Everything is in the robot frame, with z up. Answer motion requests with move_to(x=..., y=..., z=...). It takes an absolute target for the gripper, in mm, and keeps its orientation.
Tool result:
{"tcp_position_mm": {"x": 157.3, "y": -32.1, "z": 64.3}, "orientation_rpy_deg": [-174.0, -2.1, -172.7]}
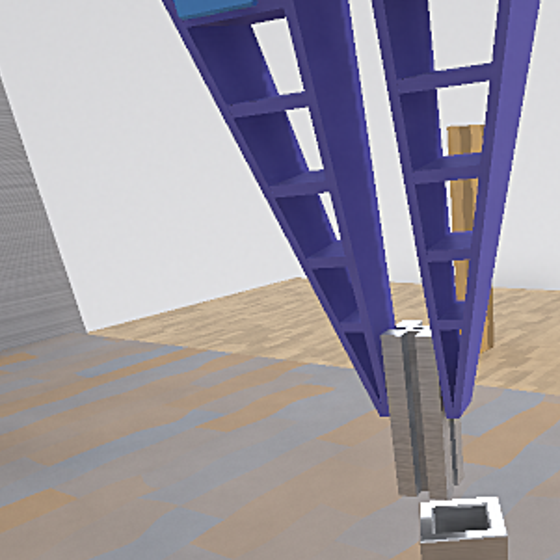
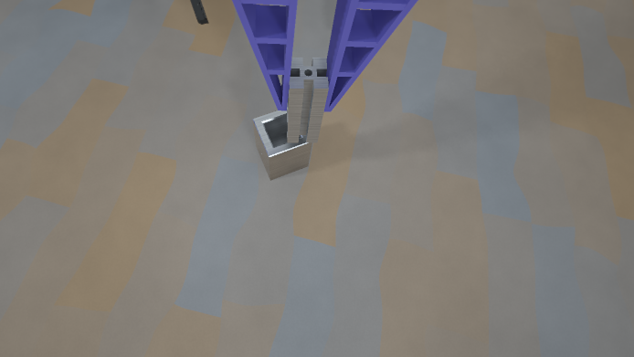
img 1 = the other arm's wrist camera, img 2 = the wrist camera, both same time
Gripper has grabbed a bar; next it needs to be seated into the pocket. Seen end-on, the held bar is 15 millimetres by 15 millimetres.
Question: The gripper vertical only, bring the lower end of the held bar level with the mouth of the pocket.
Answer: move_to(x=157.3, y=-32.1, z=57.1)
